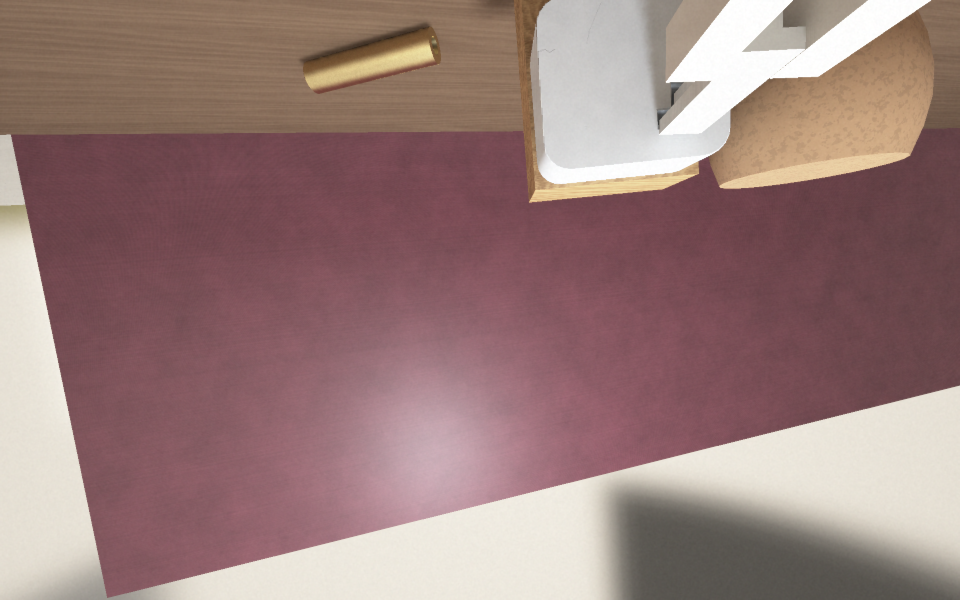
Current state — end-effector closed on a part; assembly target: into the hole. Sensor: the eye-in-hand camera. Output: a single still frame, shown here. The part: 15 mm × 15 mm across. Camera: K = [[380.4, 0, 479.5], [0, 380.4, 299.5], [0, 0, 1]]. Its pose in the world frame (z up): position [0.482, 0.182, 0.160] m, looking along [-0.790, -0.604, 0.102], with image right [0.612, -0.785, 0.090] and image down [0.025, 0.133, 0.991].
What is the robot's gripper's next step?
Swing the part's rear end 4 degrees down in the image, pivoting on its tip. Roll it 4 degrees counterclockwise, as seen from its rear end. Shift the part 4.0 mm up in the image. Then push it straight in.

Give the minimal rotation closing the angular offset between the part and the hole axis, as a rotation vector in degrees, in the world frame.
[3, -3, -1]

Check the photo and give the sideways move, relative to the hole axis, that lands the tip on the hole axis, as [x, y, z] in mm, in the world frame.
[0.3, -0.4, -3.9]

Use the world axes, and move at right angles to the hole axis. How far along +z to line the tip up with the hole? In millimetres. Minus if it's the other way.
-3.9

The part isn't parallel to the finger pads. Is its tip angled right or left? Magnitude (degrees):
right, 1 degree

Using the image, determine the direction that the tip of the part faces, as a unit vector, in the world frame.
[-0.74, -0.67, 0.07]

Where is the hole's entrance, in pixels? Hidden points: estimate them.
(680, 103)

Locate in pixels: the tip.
(680, 113)

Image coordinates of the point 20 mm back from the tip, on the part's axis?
(707, 85)

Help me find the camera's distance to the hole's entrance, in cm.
17.7 cm

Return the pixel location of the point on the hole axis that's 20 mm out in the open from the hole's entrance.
(709, 78)

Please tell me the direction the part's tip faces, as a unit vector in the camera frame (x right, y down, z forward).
[0.08, -0.04, 1.00]

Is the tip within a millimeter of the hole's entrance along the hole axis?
yes

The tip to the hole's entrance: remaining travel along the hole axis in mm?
0.7 mm

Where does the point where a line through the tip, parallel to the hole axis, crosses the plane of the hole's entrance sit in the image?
(679, 114)

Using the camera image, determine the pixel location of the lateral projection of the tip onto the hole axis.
(681, 102)

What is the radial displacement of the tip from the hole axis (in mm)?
4.0 mm
